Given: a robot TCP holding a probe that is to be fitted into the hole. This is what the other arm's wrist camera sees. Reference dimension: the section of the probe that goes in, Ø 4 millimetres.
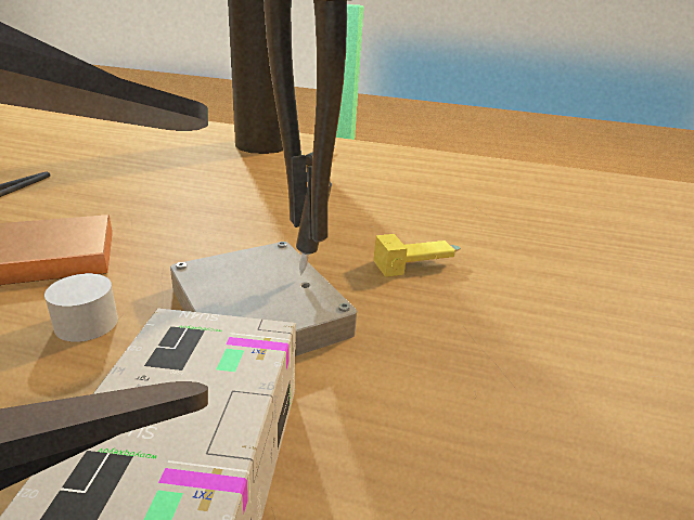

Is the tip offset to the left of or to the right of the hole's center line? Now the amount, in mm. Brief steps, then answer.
Tip at [300, 275], hole at [305, 285]
Gap along the axis ≈ 2.5 mm
Pushed straight in, it lands at [300, 279]
Its miss has a component of 4.6 px to the left
Scale that way ≈ 1.9 px/mm
Offset = 4.6 / 1.9 = 2.4 mm
So: 2.4 mm left

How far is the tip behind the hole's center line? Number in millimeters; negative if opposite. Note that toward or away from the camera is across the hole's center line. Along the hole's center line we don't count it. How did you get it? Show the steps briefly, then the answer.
Tip at [300, 275], hole at [305, 285]
Gap along the axis ≈ 2.5 mm
Pushed straight in, it lands at [300, 279]
Its miss has a component of 5.5 px away from the viewer
Scale that way ≈ 1.0 px/mm
Offset = 5.5 / 1.0 = 5.5 mm
So: 5.5

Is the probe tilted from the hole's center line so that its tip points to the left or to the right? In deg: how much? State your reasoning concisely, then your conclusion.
Tip at [300, 275]
20 mm back along its center line: [307, 243]
If it were straight, that would be at [301, 241]
The difference has a component of 6.0 px to the right
At about 1.97 px/mm, that's 6.0 / 1.97 = 3.0 mm
Its top leans asin(3.0 / 20) = 9° that way, so its tip points to the left
So: 9° left
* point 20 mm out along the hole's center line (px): [306, 251]
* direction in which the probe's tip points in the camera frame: [-0.21, 0.82, 0.52]
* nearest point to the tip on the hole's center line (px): [305, 281]
